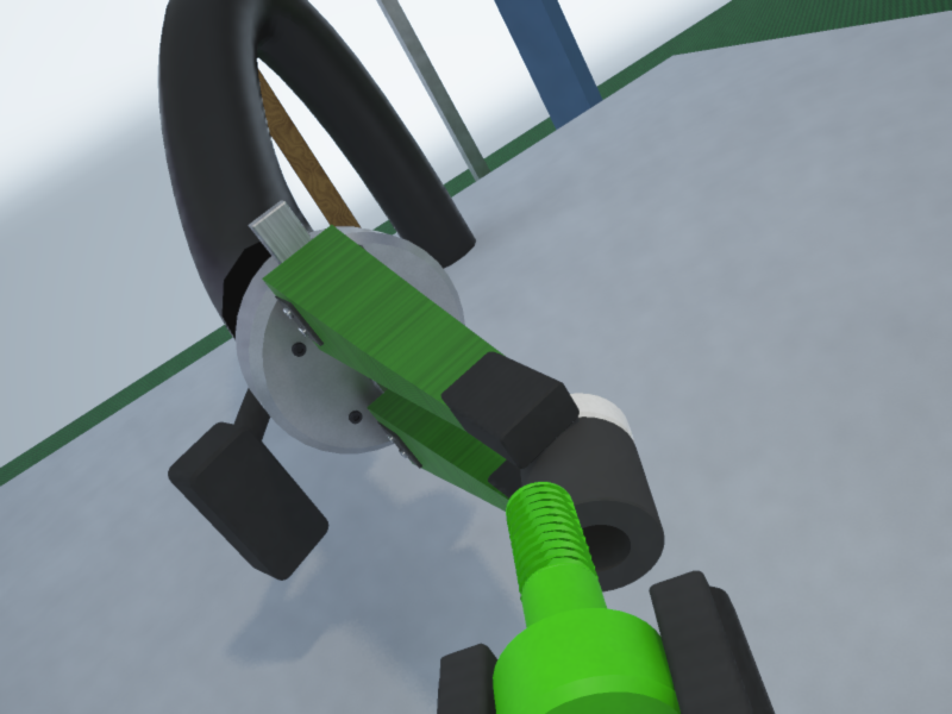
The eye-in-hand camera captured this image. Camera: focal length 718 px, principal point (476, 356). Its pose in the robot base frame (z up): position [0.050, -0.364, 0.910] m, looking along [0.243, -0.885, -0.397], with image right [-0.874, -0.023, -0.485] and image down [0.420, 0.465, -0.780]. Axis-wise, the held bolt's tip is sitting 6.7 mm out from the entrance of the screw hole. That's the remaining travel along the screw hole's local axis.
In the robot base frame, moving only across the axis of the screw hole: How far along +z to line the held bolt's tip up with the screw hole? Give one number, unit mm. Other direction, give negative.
-21.2
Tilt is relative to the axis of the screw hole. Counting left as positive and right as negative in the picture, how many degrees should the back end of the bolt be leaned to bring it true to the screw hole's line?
5°
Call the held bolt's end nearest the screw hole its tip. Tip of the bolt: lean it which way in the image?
Right
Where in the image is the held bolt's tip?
(538, 508)
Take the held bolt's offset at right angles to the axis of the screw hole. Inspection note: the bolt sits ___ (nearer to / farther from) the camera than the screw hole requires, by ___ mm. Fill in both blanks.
Nearer to, 19.5 mm
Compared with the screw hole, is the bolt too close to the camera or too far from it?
Too close
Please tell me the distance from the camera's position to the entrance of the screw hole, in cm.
14.4 cm
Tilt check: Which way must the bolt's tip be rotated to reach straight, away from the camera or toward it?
The tip must be rotated 5° toward the camera.
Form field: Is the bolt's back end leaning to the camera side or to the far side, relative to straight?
The back end leans 5° to the camera side.
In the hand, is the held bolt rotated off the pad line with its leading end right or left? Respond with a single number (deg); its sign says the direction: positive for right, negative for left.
-6
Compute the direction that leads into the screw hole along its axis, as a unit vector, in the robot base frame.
[0.00, -1.00, 0.09]
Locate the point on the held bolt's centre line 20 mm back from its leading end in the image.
(560, 594)
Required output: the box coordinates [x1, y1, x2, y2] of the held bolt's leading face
[505, 481, 572, 535]
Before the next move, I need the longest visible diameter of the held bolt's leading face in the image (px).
67
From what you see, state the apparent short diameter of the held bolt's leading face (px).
53
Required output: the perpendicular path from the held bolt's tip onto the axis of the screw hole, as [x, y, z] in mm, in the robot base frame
[-2.6, -2.0, -21.2]
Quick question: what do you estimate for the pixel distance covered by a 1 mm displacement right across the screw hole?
5.3
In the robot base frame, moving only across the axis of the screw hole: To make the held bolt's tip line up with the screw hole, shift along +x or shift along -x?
-x
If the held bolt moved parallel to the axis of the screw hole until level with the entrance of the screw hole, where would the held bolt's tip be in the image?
(535, 481)
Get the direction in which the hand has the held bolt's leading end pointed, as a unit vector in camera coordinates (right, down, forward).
[-0.08, -0.44, 0.90]
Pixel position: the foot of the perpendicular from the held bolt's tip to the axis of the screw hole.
(603, 576)
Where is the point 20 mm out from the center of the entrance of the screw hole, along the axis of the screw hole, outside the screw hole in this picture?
(616, 639)
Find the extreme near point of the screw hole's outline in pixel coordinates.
(593, 525)
